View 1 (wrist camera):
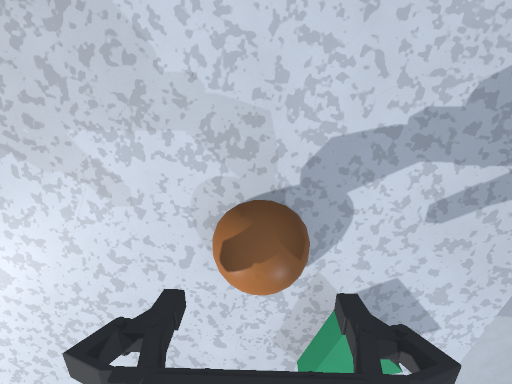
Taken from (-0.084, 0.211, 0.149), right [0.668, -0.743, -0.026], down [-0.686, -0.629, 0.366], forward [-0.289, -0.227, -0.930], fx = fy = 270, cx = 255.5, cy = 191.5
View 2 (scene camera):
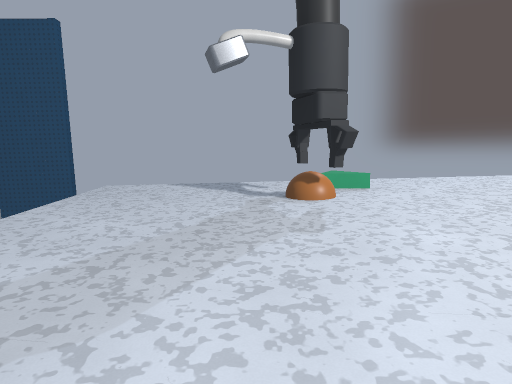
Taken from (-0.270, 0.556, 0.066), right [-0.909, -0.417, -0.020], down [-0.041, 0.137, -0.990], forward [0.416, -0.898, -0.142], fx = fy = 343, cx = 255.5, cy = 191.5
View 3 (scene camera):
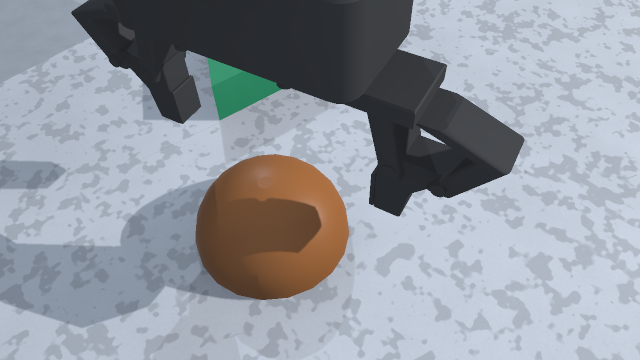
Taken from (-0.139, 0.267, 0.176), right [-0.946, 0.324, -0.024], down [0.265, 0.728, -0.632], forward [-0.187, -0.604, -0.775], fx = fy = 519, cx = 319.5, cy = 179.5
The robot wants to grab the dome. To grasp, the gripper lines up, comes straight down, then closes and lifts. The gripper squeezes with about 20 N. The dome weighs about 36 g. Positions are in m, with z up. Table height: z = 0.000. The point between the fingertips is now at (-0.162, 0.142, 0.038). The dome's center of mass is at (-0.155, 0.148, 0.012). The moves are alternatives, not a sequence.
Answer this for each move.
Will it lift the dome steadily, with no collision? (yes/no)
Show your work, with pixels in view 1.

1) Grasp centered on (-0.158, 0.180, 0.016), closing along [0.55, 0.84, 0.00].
Open fingertips: (191, 165) and (235, 284)
Their height above the table: 0.016 m
Way in: a finger hits the dome at (243, 290).
Answer: no

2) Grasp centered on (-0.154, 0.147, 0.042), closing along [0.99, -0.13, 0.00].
Open fingertips: (206, 327) and (327, 247)
Their height above the table: 0.042 m
Way in: clear.
Between the pads: nothing. They close 0.011 m short of it.
Answer: no
